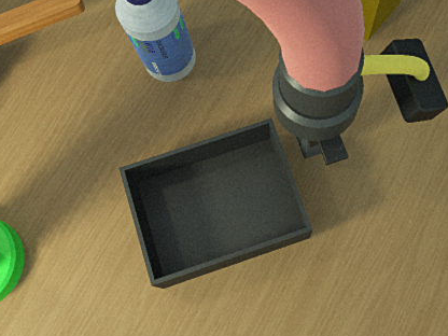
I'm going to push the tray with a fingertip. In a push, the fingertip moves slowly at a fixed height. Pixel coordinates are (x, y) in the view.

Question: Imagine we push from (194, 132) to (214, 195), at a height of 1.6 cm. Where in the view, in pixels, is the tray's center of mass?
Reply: (218, 205)

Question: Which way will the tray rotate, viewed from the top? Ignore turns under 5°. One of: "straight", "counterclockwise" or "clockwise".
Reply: straight
